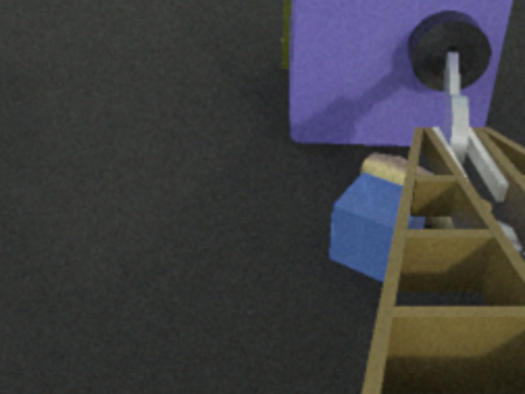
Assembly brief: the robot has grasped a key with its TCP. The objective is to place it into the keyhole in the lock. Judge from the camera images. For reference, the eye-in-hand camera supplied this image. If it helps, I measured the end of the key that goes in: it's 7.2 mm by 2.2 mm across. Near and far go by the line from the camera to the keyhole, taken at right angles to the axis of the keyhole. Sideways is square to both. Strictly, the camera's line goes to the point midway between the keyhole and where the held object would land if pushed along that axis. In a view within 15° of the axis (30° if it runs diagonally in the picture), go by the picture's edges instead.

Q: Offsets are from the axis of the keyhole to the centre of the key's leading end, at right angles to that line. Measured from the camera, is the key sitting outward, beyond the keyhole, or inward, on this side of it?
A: Inward
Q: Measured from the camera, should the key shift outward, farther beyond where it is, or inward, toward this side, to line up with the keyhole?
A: Outward
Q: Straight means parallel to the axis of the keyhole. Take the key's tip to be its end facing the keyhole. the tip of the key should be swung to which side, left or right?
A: left
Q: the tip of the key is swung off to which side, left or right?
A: right
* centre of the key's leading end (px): (451, 58)
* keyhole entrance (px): (451, 58)
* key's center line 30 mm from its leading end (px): (452, 126)
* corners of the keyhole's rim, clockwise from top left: (449, 45), (458, 45), (453, 70), (444, 70)
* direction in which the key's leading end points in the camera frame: [0.25, -0.58, 0.77]
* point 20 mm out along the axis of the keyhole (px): (469, 92)
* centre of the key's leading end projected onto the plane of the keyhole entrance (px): (448, 53)
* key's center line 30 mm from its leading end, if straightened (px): (481, 115)
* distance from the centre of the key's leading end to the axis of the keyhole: 1.6 mm
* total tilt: 13°
